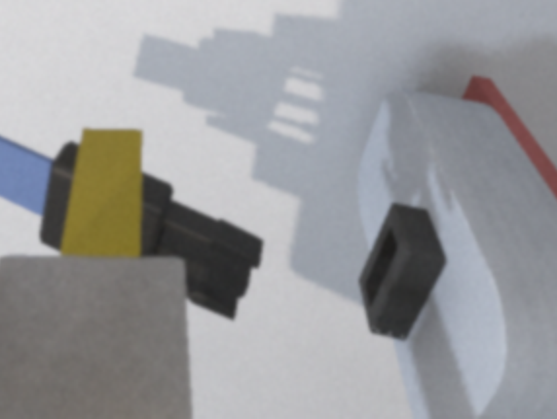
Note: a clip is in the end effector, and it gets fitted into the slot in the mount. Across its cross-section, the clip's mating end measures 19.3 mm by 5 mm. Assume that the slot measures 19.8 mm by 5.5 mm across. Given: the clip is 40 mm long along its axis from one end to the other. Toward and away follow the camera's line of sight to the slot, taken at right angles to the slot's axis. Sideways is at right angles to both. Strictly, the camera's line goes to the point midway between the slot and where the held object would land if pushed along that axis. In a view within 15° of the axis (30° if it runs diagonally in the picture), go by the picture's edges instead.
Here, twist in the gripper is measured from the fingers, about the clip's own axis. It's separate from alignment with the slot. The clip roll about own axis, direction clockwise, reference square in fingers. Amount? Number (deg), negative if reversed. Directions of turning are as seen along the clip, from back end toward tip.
-1

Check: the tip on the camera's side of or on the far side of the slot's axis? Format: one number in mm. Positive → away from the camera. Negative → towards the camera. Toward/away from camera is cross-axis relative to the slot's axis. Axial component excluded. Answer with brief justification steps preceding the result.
Tip at [248, 281], slot at [380, 267]
Gap along the axis ≈ 30.6 mm
Pushed straight in, it lands at [422, 320]
Its miss has a component of 41.0 px towards the camera
Scale that way ≈ 2.22 px/mm
Offset = 41.0 / 2.22 = 18.5 mm
Answer: -18.5

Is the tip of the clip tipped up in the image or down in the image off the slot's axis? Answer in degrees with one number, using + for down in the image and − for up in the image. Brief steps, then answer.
Tip at [248, 281]
30 mm back along its center line: [98, 212]
If it were straight, that would be at [88, 244]
The difference has a component of 33.7 px up in the image
At about 6.01 px/mm, that's 33.7 / 6.01 = 5.6 mm
Its back end leans asin(5.6 / 30) = 11° that way, so its tip points down in the image
Answer: +11

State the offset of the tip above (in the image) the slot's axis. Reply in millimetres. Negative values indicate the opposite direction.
-7.3
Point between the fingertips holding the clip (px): [113, 188]
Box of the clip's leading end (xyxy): [233, 238, 264, 322]
